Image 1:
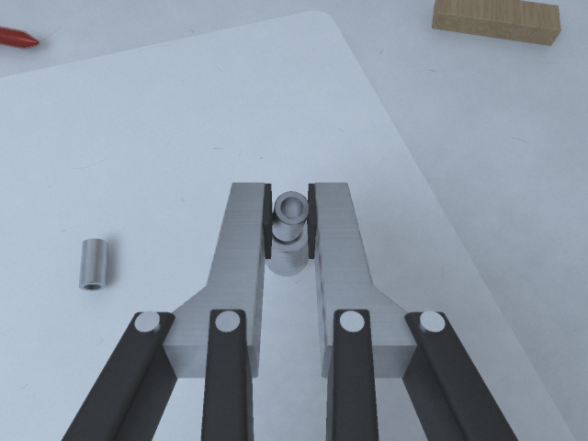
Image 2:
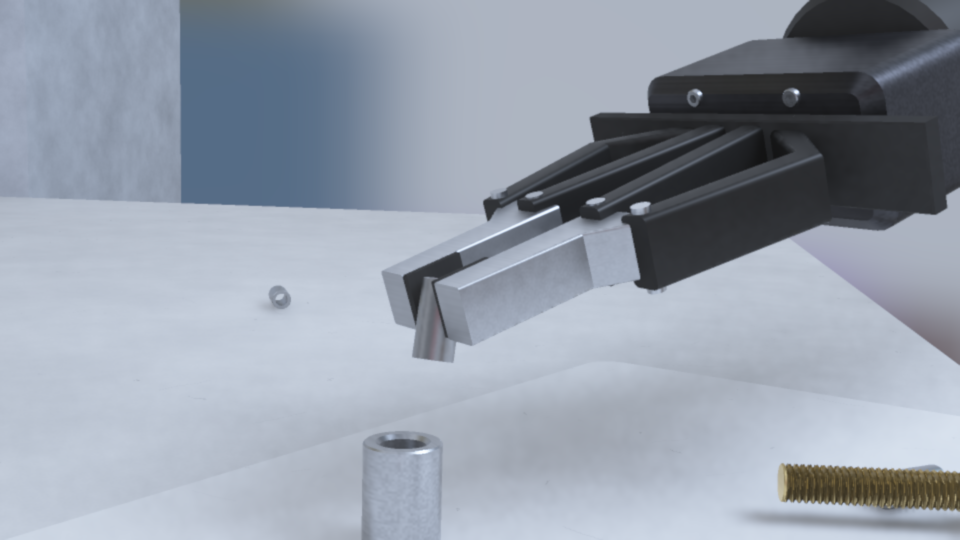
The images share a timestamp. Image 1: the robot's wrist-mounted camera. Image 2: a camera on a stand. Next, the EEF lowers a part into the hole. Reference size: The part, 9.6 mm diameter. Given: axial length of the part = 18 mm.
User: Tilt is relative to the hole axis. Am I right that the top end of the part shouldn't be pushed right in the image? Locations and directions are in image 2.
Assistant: Yes
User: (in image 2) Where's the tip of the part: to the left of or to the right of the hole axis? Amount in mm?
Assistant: 6.3 mm right
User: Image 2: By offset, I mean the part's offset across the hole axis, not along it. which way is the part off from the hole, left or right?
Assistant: right
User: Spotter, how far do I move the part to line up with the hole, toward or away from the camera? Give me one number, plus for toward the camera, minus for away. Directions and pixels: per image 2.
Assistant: +4.5 mm
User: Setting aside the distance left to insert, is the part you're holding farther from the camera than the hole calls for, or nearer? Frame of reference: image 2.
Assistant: Farther
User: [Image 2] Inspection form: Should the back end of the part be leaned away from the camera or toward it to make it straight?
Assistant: The back end should be leaned 11° toward the camera.
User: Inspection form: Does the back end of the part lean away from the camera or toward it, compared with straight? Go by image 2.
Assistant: The back end leans 11° away from the camera.
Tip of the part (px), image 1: (286, 226)
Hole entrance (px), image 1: (286, 229)
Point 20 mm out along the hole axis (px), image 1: (285, 200)
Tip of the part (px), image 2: (432, 360)
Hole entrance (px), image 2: (403, 441)
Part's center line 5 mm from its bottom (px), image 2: (435, 338)
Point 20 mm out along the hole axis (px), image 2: (404, 354)
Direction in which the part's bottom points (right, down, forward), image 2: [-0.13, 0.99, -0.06]
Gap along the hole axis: 17.8 mm
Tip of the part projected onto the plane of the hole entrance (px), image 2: (431, 436)
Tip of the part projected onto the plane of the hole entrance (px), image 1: (286, 249)
